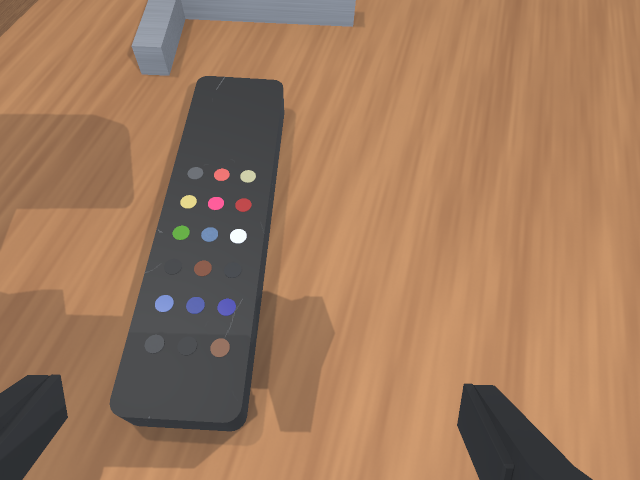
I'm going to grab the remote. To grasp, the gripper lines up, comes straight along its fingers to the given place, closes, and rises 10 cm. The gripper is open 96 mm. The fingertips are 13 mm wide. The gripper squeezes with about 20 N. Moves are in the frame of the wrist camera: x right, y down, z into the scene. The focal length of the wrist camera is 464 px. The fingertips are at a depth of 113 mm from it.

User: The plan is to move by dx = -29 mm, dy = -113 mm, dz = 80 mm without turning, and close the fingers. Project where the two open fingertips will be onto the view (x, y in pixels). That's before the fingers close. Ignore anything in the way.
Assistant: (101, 58) and (332, 66)

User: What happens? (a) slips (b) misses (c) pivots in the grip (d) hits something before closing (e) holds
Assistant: b

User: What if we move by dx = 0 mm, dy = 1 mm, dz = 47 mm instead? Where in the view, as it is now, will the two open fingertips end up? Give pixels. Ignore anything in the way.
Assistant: (141, 353) and (418, 359)

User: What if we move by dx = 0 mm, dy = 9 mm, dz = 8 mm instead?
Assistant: (82, 419) and (450, 426)

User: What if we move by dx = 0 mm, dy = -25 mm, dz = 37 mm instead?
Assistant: (128, 279) and (424, 287)

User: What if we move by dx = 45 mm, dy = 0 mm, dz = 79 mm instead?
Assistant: (279, 331) and (509, 337)

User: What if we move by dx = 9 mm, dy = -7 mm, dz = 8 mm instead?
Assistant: (115, 359) and (483, 367)

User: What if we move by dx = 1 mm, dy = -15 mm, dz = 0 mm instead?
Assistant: (70, 332) and (464, 342)

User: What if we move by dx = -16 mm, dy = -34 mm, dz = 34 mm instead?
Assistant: (73, 249) and (376, 258)
